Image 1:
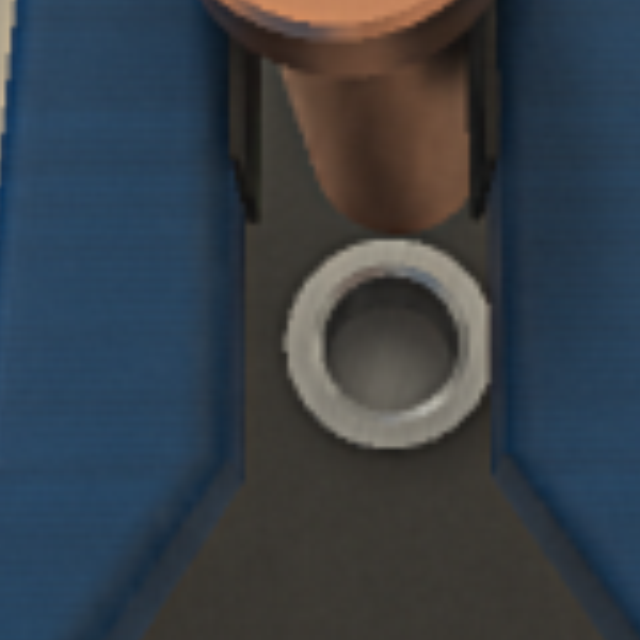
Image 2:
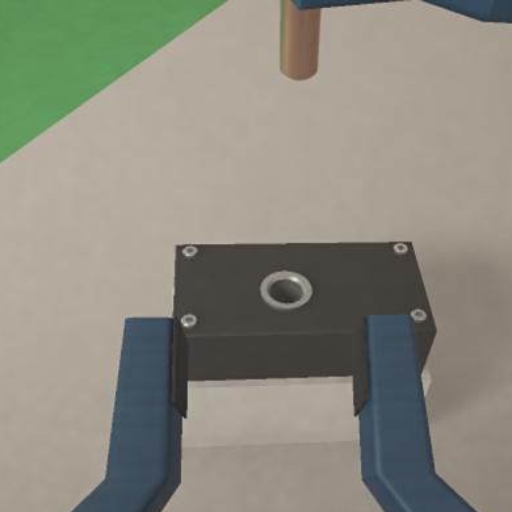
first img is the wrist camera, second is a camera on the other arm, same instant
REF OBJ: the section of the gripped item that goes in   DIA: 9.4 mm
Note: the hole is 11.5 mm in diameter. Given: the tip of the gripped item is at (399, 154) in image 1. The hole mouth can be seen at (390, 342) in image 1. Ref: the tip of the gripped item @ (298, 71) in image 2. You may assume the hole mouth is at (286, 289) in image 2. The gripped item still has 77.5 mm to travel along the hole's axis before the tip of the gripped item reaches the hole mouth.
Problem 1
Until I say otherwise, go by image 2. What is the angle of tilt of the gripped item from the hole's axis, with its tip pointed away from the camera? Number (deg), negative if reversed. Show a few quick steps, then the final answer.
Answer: Tip at (298, 71)
10 mm back along its center line: (299, 32)
If it were straight, that would be at (301, 30)
The difference has a component of 1.7 px nearer to the camera
At about 2.04 px/mm, that's 1.7 / 2.04 = 0.8 mm
Its back end leans asin(0.8 / 10) = 5° that way, so its tip points further from the camera
Answer: 5
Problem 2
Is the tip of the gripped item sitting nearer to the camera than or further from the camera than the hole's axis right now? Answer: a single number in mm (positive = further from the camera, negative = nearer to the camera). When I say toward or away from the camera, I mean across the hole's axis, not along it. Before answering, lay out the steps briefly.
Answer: Tip at (298, 71), hole at (286, 289)
Gap along the axis ≈ 77.5 mm
Pushed straight in, it lands at (283, 290)
Its miss has a component of 1.1 px nearer to the camera
Scale that way ≈ 2.13 px/mm
Offset = 1.1 / 2.13 = 0.5 mm
Answer: -0.5
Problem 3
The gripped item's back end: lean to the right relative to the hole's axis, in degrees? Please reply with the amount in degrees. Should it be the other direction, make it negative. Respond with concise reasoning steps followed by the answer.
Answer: Tip at (298, 71)
10 mm back along its center line: (299, 32)
If it were straight, that would be at (301, 30)
The difference has a component of 1.6 px to the left
At about 4.26 px/mm, that's 1.6 / 4.26 = 0.4 mm
Its back end leans asin(0.4 / 10) = 2° that way, so its tip points to the right
Answer: -2
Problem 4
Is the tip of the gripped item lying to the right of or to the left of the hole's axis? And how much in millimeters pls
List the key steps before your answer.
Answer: Tip at (298, 71), hole at (286, 289)
Gap along the axis ≈ 77.5 mm
Pushed straight in, it lands at (283, 290)
Its miss has a component of 2.9 px to the left
Scale that way ≈ 2.95 px/mm
Offset = 2.9 / 2.95 = 1.0 mm
Answer: 1.0 mm left
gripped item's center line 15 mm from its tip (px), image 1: (382, 78)
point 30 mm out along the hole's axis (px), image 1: (393, 293)
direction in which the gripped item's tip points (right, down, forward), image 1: [0.04, 0.32, 0.95]
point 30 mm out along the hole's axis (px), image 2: (291, 220)
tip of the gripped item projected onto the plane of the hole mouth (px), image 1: (389, 329)
